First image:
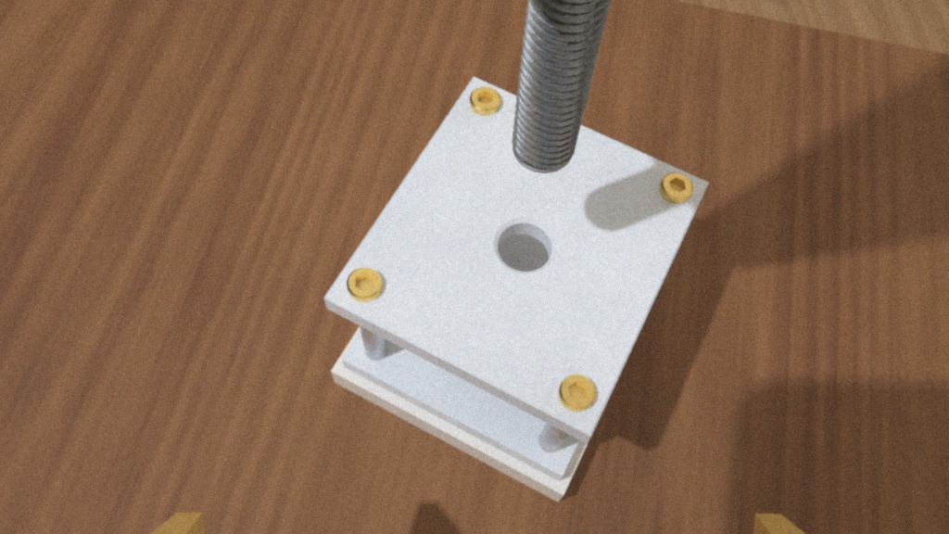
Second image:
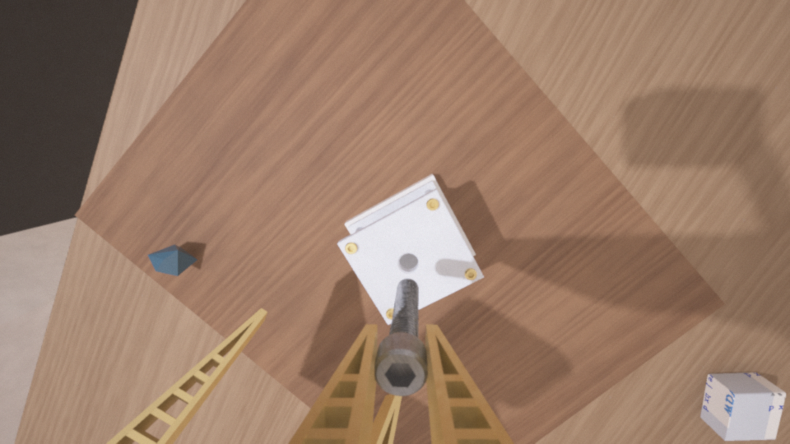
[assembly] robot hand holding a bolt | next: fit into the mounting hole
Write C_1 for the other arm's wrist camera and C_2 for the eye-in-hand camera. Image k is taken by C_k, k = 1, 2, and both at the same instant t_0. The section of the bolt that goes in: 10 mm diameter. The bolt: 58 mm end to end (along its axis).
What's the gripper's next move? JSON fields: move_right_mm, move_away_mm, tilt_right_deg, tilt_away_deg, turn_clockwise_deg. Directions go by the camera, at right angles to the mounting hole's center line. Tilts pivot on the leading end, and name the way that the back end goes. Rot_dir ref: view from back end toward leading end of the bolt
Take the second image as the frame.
{"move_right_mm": 0.5, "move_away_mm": 0.5, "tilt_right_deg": 2, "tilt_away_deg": 0, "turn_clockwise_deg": 0}
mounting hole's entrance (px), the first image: (525, 245)
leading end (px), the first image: (542, 147)
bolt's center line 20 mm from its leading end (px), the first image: (557, 64)
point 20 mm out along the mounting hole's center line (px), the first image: (537, 190)
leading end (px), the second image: (407, 288)
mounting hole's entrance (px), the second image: (408, 263)
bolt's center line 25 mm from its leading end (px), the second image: (405, 316)
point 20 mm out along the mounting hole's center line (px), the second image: (408, 278)
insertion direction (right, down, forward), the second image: [0.02, -0.23, 0.97]
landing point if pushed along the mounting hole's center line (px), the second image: (407, 262)
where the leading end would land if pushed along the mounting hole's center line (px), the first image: (521, 244)
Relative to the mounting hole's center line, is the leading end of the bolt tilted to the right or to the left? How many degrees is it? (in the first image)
1° right
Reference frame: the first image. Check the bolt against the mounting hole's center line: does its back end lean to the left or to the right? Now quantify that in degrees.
1° left
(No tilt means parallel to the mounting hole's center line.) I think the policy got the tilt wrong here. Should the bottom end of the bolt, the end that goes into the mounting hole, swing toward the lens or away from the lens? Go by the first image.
toward
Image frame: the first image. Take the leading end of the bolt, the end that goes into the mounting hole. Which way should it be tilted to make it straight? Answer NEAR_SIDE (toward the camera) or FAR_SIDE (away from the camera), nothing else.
NEAR_SIDE
